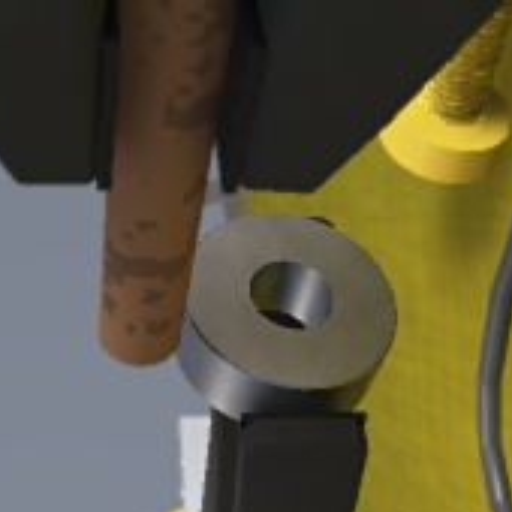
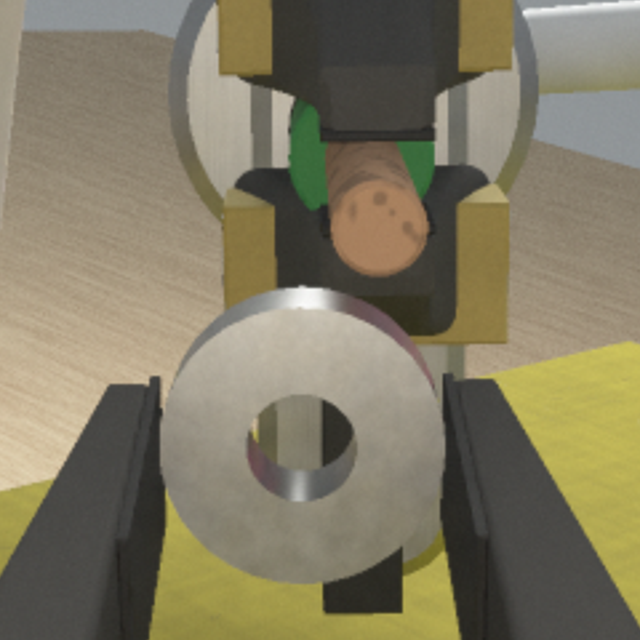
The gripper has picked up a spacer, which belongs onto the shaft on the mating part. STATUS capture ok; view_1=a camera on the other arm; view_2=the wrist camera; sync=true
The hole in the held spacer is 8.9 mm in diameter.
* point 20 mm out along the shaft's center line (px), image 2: (390, 272)
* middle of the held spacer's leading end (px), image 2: (303, 420)
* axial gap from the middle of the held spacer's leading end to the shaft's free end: 1 mm
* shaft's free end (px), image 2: (379, 229)
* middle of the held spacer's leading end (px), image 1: (291, 294)
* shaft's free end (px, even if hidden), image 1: (139, 336)
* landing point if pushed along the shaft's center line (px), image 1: (292, 290)
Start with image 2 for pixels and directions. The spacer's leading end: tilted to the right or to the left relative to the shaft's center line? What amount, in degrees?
right, 1 degree
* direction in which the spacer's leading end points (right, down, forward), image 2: [0.03, -0.26, 0.96]
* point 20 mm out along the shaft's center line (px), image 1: (127, 434)
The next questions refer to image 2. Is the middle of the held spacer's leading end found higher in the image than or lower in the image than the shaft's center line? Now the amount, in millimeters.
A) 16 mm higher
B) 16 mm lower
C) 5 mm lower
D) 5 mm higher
B
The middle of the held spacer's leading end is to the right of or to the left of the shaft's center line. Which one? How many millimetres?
left, 6 mm
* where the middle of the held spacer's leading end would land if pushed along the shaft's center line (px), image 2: (303, 418)
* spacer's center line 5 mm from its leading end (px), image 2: (302, 435)
